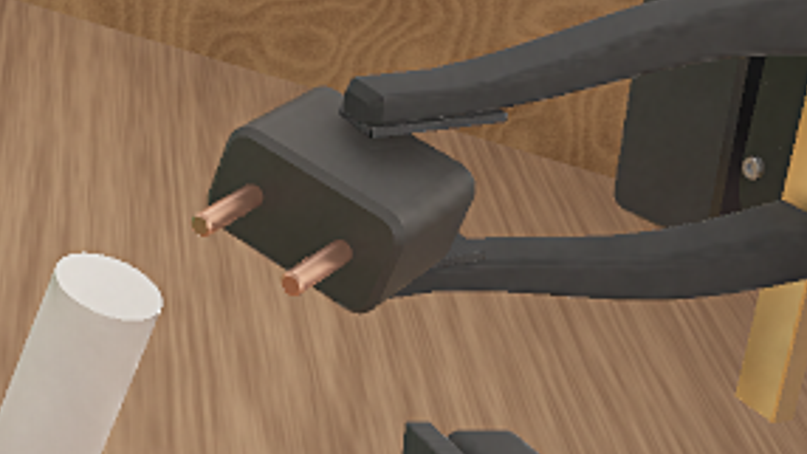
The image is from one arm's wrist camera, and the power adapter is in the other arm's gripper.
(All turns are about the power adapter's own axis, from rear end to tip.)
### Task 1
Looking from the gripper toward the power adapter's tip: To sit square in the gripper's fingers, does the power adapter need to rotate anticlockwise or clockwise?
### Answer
Clockwise
